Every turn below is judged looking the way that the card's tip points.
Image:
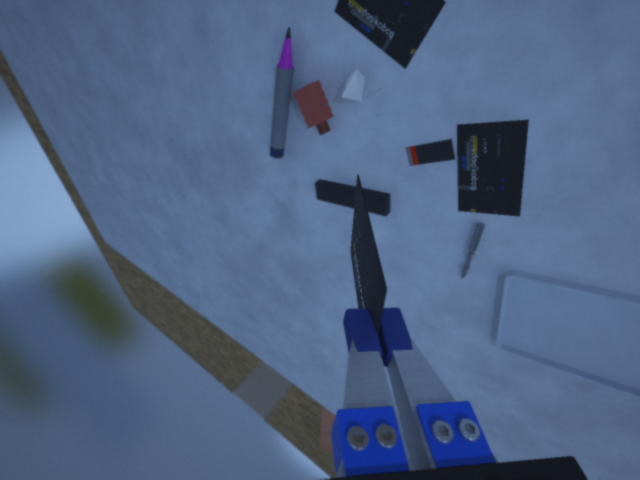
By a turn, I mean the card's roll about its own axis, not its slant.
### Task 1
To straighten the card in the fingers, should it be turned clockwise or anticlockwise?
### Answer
clockwise
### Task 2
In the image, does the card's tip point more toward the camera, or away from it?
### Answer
away
